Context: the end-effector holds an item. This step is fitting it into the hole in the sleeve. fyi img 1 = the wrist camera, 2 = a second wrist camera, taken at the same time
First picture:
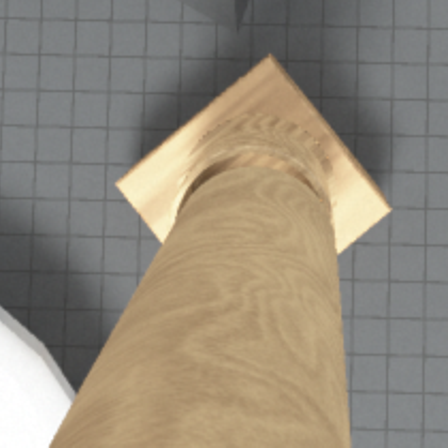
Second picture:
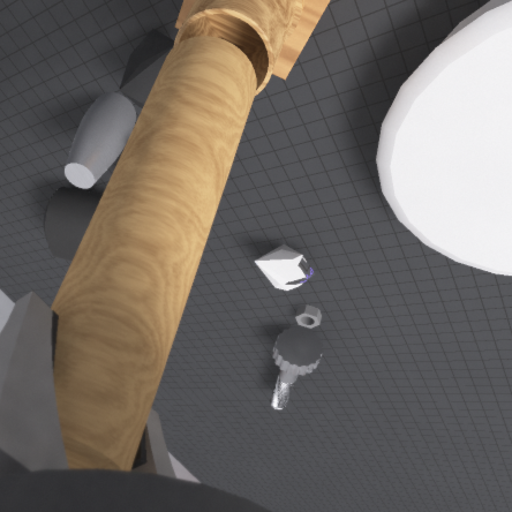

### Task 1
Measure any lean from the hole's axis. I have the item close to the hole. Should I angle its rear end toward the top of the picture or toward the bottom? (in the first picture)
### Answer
Top
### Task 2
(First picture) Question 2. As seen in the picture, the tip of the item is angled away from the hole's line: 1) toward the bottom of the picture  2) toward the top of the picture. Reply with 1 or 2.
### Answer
2
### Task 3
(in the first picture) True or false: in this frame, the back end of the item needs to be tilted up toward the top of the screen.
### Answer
True
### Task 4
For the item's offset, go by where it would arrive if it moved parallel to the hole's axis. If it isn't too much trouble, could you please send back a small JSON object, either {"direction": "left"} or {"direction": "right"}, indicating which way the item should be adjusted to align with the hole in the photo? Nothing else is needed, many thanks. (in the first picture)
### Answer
{"direction": "left"}
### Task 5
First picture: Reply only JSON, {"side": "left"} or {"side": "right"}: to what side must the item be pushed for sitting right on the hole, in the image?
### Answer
{"side": "left"}
